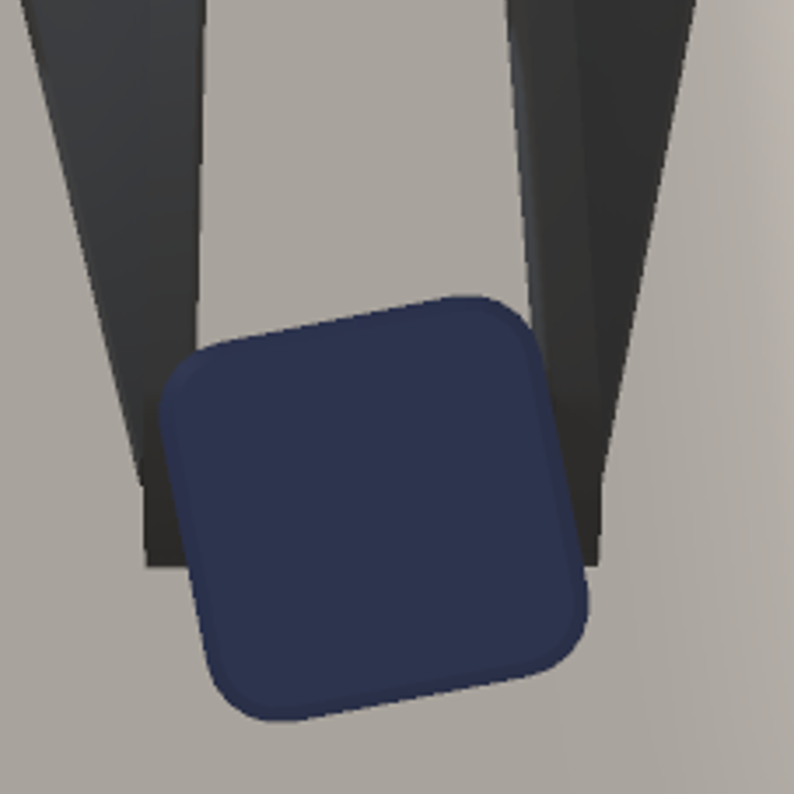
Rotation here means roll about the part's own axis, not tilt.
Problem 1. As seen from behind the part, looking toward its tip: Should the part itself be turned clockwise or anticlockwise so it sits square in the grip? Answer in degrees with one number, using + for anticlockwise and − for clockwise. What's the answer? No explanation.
11
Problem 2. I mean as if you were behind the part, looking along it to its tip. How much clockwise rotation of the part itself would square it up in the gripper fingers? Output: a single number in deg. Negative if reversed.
-11
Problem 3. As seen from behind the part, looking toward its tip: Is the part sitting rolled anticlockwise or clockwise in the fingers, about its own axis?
clockwise
